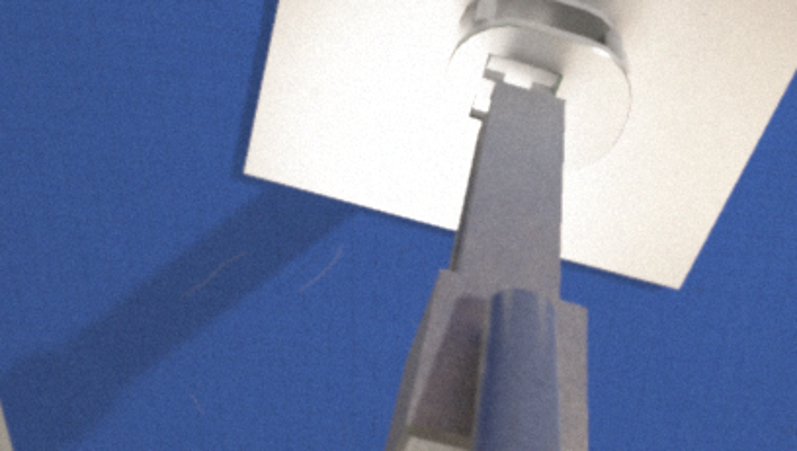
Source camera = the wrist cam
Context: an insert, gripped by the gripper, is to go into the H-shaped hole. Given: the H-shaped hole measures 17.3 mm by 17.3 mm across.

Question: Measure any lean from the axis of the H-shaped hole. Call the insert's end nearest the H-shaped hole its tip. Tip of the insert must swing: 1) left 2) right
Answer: 1
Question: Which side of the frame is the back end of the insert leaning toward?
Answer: Left
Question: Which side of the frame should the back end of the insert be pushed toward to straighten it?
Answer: Right
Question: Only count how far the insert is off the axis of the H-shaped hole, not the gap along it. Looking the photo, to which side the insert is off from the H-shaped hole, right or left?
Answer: Right
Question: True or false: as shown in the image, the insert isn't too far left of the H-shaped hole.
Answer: True
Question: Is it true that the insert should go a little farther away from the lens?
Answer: No
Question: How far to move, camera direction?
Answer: 1.6 mm toward the camera.
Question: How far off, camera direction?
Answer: 1.6 mm too far from the camera.
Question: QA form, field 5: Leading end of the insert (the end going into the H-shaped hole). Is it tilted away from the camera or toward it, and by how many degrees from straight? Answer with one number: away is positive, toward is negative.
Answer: -6°
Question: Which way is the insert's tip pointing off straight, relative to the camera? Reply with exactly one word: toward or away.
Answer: toward
